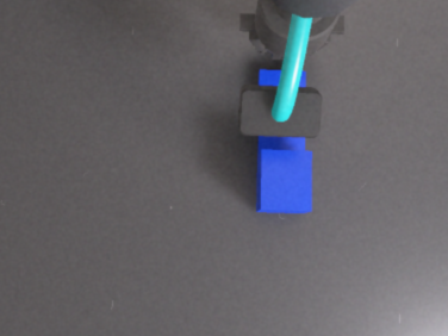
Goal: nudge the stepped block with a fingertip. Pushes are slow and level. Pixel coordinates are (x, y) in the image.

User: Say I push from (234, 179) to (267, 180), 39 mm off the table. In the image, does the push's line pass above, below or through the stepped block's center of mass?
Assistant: Below it

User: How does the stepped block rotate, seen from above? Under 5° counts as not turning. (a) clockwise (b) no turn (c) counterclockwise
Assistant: c
